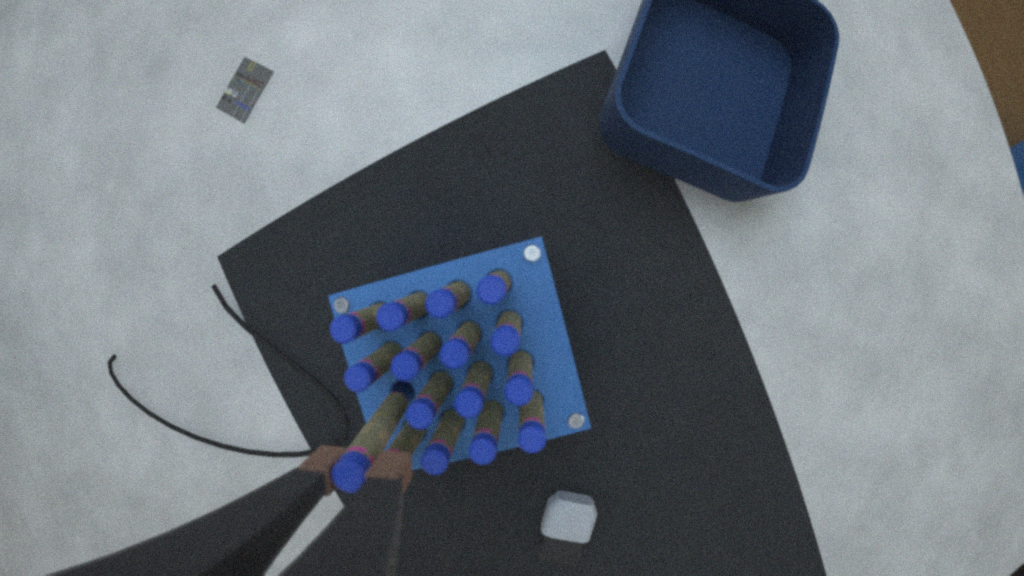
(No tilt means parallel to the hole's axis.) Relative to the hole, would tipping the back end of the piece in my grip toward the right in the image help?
No
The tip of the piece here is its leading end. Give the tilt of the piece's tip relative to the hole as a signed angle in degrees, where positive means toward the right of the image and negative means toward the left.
-4°
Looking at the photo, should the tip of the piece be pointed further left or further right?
It should be pointed further right.
